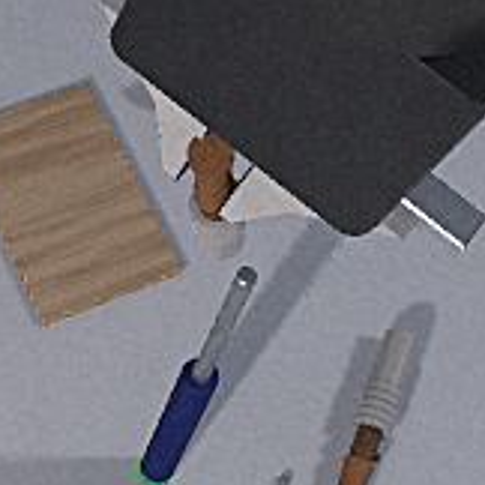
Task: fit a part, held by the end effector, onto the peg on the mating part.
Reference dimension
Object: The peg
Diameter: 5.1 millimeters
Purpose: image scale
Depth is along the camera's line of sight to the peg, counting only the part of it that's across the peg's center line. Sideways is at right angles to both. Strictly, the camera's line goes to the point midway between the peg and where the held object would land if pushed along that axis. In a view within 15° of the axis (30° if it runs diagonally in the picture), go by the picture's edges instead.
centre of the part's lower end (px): (221, 236)
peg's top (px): (247, 275)
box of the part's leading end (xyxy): [197, 213, 245, 260]
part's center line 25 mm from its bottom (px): (218, 213)
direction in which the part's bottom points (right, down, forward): [0.14, 0.18, 0.97]
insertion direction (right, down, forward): [-0.07, 0.38, 0.92]
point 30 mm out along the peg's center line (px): (271, 223)
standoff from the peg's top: 1.8 mm
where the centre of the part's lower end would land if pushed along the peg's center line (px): (219, 239)
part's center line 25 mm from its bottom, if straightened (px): (239, 191)
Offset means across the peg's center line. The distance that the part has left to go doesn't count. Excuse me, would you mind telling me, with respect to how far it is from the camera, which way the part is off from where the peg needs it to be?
Too far from the camera
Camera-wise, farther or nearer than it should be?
Farther
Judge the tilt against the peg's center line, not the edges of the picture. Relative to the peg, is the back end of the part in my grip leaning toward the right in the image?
No
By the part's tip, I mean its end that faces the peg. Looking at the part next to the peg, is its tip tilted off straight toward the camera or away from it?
Its tip is tilted off away from the camera.
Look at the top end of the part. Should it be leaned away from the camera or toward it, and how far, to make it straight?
Away from the camera, 16 degrees
